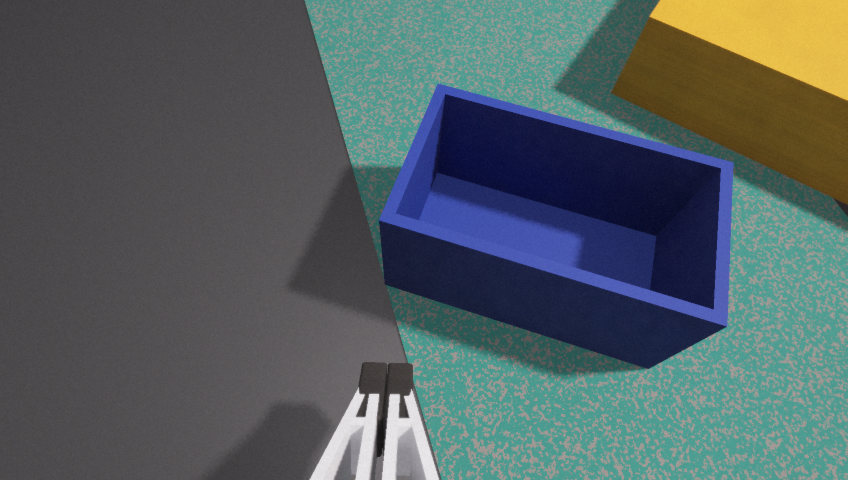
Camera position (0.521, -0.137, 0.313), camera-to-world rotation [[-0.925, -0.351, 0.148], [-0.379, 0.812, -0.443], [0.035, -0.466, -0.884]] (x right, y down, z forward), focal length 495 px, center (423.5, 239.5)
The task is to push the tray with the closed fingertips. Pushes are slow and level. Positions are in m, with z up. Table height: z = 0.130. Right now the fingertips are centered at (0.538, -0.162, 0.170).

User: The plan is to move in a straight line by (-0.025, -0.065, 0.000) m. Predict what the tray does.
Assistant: It slides along with almost no turn.
